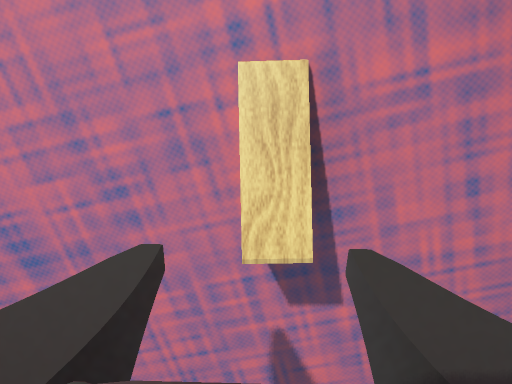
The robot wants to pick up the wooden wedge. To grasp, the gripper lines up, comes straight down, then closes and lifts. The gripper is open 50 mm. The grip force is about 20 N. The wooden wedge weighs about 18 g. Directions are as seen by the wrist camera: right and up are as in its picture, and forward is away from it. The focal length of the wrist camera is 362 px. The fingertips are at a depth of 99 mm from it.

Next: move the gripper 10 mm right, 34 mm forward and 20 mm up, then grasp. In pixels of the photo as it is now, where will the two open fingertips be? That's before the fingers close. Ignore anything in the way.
[214, 187] and [350, 190]

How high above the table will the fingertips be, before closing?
19 mm

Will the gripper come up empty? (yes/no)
no

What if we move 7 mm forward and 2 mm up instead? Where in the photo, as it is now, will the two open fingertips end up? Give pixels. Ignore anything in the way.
[170, 246] and [340, 250]

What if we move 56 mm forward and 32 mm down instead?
[197, 308] and [314, 311]

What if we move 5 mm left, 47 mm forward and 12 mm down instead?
[182, 266] and [306, 269]

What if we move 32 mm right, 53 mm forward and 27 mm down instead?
[273, 297] and [392, 300]

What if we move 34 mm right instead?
[288, 256] and [471, 261]

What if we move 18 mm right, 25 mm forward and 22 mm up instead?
[233, 179] and [380, 183]
